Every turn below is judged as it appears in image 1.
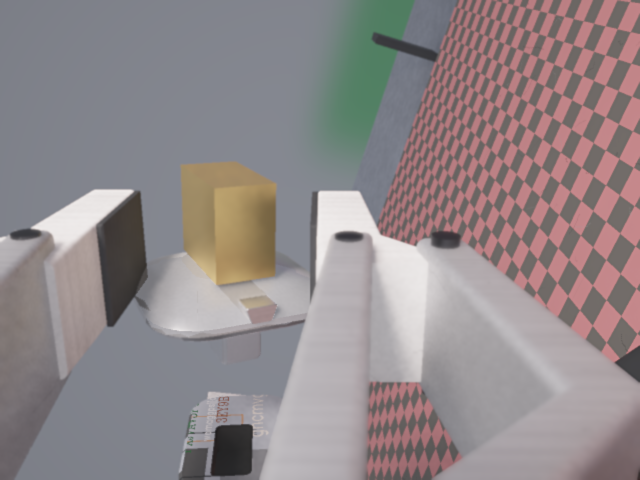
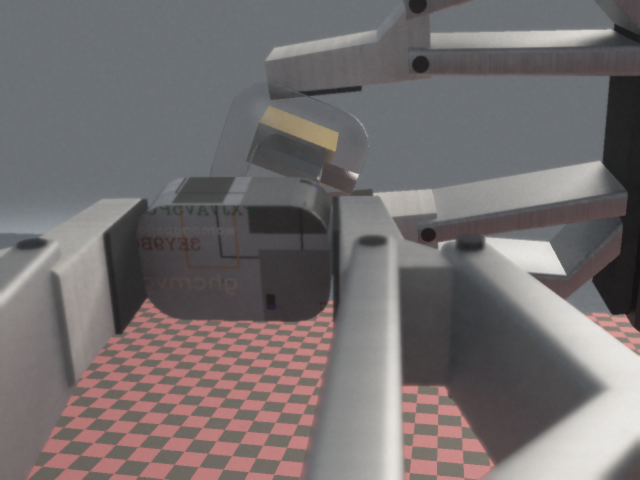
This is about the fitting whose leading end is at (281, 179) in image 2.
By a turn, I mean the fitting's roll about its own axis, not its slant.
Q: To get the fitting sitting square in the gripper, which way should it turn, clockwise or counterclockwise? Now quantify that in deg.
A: 27 degrees clockwise
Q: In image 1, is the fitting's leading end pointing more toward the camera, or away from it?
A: Away
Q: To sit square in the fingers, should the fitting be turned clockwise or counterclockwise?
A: Clockwise
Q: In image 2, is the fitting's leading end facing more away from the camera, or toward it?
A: Toward
